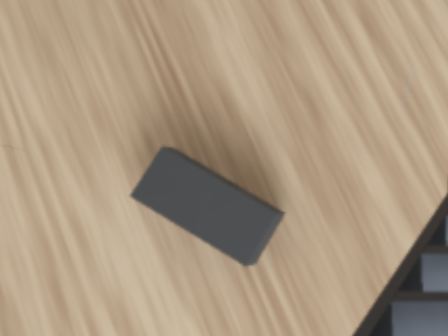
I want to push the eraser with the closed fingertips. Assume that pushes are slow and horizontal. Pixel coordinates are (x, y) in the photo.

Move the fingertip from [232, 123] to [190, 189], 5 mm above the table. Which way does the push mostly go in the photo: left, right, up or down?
down

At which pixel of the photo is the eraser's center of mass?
[208, 204]

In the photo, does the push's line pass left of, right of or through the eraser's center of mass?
Left of it

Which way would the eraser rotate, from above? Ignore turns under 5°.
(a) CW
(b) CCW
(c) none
b
